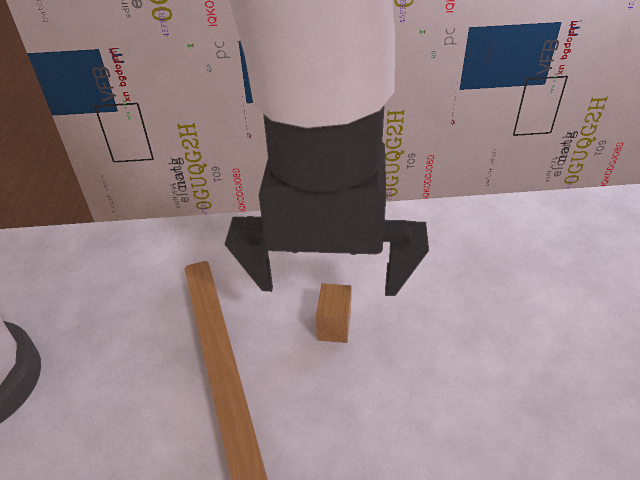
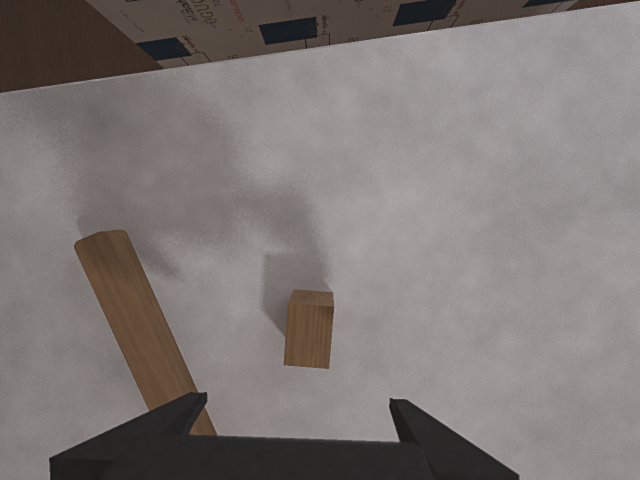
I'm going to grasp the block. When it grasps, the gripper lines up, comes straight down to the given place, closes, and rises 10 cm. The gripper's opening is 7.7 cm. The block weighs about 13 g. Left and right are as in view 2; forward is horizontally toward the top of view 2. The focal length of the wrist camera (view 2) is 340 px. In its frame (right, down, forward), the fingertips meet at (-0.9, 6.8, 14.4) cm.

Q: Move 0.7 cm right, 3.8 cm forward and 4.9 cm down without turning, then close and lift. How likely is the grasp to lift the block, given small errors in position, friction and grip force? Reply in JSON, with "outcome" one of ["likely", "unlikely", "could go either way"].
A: {"outcome": "could go either way"}
